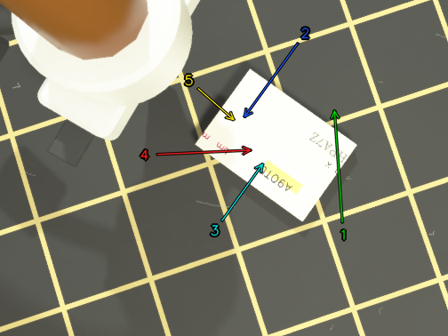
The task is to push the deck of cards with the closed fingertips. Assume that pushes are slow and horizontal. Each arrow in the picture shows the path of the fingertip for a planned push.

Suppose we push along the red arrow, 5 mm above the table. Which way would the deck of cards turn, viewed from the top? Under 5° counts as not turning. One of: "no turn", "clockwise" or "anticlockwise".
clockwise
